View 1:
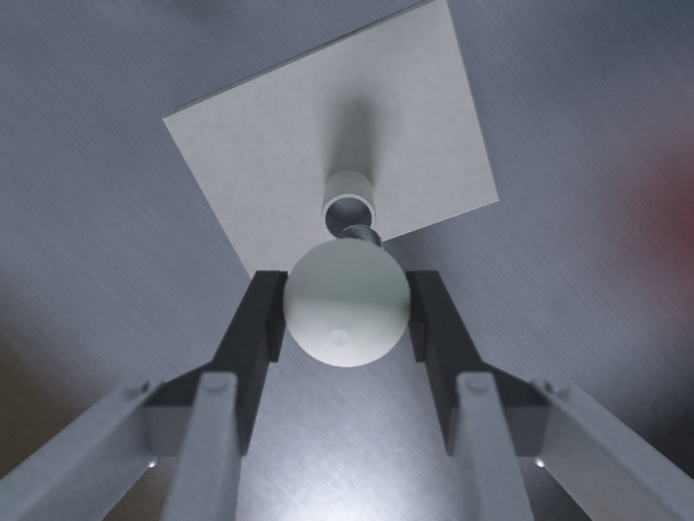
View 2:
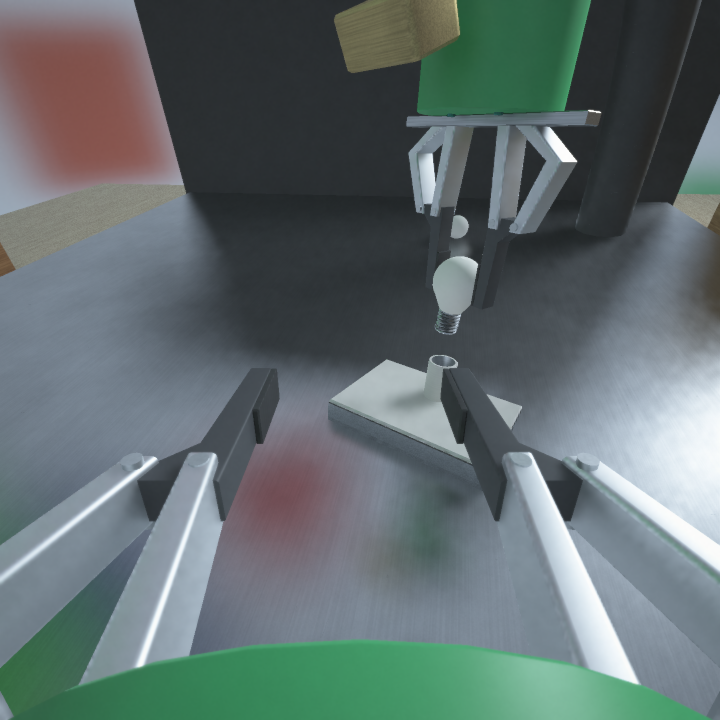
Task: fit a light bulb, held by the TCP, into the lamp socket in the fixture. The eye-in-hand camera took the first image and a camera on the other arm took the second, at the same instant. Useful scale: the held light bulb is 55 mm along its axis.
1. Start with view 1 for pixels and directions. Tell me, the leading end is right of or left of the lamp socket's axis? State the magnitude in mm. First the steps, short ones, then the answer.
Leading end at (359, 246), lamp socket at (348, 219)
Gap along the axis ≈ 25.0 mm
Pushed straight in, it lands at (357, 219)
Its miss has a component of 9.4 px right
Scale that way ≈ 2.54 px/mm
Offset = 9.4 / 2.54 = 3.7 mm
So: right, 3.7 mm
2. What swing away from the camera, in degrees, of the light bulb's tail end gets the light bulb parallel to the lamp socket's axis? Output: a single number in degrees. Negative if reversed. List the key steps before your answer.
If it were straight, the light bulb would be seen about 25° from end-on
It's seen about 24° from end-on
Its tail end leans 25 - 24 = 1° closer to the camera, so its leading end points farther from the camera
So: 1
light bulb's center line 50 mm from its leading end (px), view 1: (341, 326)
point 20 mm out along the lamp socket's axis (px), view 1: (348, 240)
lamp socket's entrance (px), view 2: (443, 361)
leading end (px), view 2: (445, 329)
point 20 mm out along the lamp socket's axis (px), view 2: (447, 337)
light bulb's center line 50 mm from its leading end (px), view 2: (462, 265)
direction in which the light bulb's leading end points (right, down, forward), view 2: [-0.12, 0.83, 0.55]
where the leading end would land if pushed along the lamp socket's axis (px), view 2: (439, 359)
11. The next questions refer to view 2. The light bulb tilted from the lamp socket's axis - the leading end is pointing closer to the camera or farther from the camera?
farther
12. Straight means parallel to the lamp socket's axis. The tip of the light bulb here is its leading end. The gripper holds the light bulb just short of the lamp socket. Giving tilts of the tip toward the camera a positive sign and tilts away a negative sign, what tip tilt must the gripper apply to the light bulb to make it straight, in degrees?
+5°
